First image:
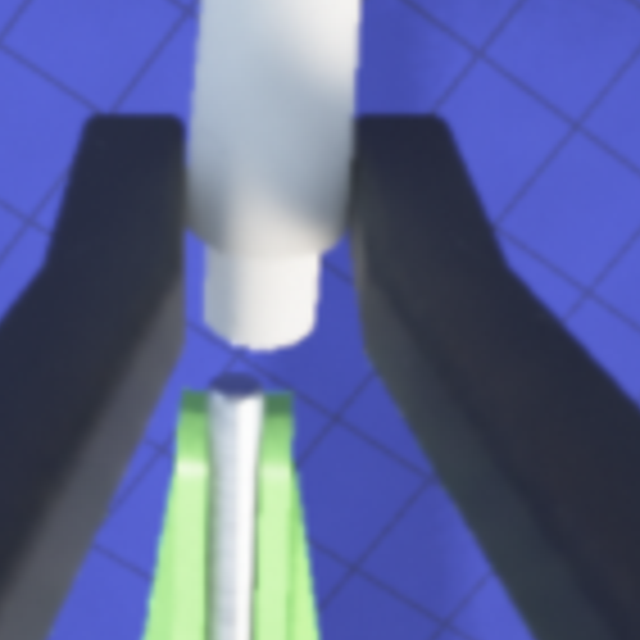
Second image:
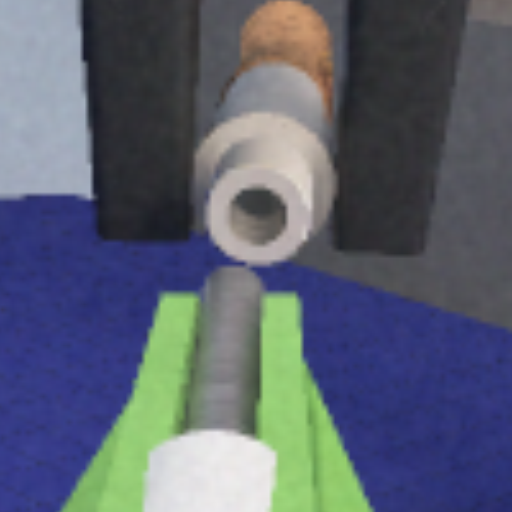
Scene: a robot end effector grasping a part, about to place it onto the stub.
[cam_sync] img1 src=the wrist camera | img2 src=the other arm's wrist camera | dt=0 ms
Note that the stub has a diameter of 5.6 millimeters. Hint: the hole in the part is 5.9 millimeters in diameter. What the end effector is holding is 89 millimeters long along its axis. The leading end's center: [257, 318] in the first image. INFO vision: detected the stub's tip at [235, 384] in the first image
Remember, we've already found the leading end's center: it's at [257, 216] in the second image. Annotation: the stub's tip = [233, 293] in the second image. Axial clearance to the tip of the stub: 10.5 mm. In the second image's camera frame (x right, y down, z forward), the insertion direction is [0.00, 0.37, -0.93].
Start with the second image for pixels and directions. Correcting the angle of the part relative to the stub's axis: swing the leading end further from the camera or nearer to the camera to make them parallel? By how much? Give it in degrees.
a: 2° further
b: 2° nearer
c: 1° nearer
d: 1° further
b
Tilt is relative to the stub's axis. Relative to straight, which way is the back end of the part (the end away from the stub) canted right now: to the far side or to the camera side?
Camera side
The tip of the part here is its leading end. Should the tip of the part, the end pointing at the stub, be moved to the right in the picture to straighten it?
Yes
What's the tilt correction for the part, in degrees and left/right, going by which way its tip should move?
2° right
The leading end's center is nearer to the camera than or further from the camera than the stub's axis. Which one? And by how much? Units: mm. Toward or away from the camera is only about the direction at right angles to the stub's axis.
Nearer, 4.5 mm
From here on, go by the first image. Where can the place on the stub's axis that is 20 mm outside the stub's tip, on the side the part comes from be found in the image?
[239, 207]
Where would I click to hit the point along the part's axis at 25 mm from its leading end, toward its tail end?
[274, 80]
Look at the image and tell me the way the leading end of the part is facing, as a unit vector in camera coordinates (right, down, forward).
[-0.04, 0.88, 0.48]
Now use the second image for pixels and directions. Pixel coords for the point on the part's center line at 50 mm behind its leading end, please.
[275, 102]
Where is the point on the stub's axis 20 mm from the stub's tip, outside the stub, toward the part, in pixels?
[238, 231]
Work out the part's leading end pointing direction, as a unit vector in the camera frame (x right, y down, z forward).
[-0.04, 0.39, -0.92]
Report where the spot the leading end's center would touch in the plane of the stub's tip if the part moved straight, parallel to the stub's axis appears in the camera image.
[255, 247]
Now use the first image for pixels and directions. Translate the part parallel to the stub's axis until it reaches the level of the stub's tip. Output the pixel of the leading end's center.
[255, 409]
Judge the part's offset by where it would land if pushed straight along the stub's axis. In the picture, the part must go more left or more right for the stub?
More left
